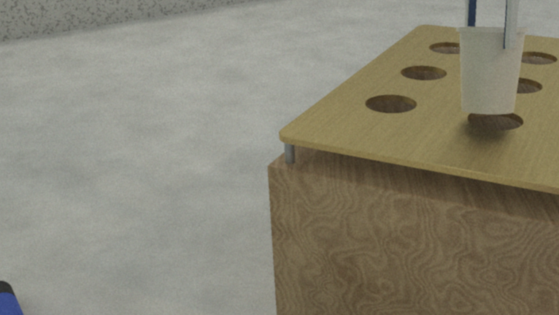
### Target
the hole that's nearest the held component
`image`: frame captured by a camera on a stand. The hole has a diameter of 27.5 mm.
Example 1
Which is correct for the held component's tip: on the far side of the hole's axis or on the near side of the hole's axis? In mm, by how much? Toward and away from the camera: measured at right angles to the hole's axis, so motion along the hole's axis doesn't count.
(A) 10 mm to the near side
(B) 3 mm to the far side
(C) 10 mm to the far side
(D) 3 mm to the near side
D

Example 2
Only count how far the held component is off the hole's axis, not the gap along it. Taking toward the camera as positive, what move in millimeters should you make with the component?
-3 mm

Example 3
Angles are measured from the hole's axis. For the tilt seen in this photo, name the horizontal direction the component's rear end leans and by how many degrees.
Left, 3°

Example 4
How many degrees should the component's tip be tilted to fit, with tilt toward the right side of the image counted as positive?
-3°

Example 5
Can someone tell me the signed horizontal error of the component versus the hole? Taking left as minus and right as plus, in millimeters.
-4 mm

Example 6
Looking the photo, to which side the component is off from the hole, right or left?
Left

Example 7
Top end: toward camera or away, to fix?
toward

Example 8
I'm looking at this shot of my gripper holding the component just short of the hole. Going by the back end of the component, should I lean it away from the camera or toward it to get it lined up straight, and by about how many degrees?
Toward the camera, 14°
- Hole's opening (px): (495, 119)
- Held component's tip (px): (487, 110)
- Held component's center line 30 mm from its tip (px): (491, 48)
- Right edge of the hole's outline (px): (523, 121)
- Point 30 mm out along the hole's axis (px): (501, 61)
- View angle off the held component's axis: 82°
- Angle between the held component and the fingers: 0°
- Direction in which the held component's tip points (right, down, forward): [0.00, 0.97, 0.24]
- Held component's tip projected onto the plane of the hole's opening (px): (486, 121)
